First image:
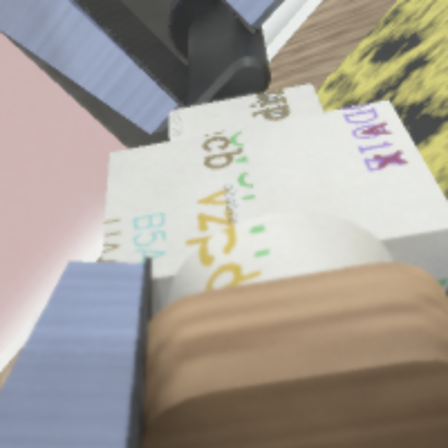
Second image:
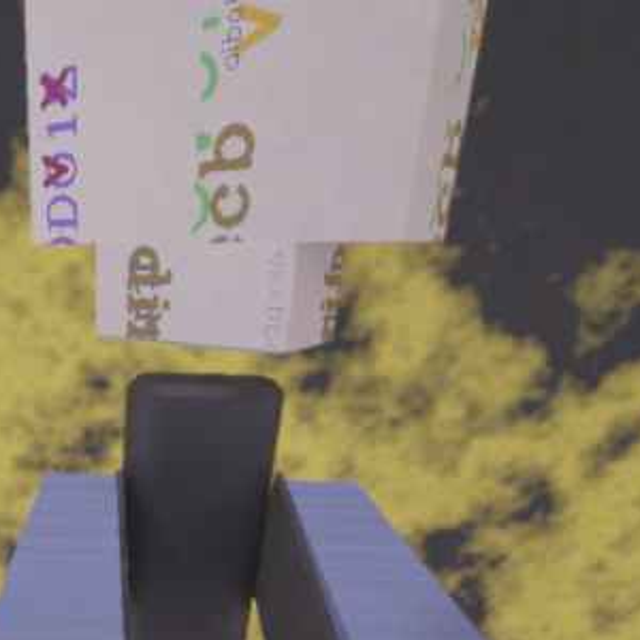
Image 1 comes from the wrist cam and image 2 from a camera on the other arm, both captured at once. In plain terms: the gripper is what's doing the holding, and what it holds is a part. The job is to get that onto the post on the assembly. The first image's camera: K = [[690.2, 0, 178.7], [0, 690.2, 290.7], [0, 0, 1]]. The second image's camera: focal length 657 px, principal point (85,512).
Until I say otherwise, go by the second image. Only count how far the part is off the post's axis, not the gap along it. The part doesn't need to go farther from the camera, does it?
No, it doesn't.

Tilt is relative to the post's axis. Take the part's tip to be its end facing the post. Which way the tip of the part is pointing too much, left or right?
It points too much to the right.

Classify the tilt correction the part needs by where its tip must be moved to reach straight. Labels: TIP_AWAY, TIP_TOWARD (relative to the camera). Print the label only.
TIP_AWAY

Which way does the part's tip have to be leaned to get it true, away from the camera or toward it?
Away
